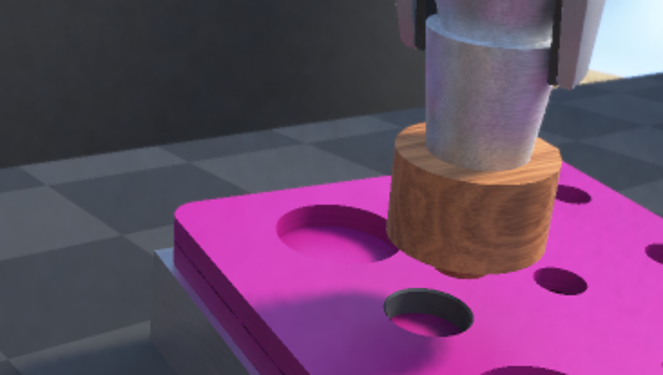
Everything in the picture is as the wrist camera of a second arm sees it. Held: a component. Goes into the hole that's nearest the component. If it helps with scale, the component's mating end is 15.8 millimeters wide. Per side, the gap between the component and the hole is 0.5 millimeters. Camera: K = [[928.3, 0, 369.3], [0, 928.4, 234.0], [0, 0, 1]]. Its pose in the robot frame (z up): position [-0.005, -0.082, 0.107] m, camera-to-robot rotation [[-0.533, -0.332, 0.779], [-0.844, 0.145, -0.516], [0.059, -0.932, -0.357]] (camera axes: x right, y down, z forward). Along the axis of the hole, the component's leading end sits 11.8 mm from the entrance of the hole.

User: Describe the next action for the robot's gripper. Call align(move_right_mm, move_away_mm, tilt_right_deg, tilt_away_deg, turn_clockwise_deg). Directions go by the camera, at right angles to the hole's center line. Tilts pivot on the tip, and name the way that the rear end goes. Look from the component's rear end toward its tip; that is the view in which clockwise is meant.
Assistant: align(-4.5, 0.7, 2, 1, 0)

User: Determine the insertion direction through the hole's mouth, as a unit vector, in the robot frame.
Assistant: [0.12, 0.00, -0.99]

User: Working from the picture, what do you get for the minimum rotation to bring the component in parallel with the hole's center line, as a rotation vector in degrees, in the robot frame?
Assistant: [2, -1, 0]

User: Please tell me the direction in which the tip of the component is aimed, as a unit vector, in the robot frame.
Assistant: [0.11, -0.04, -0.99]

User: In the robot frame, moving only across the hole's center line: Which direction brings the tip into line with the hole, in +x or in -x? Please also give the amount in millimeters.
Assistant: 3.4 mm +x
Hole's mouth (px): (428, 311)
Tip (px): (461, 264)
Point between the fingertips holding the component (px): (490, 62)
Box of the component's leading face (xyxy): [431, 249, 491, 279]
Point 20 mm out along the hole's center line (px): (445, 219)
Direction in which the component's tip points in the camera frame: [-0.08, 0.88, 0.46]
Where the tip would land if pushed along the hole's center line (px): (451, 317)
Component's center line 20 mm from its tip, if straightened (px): (480, 166)
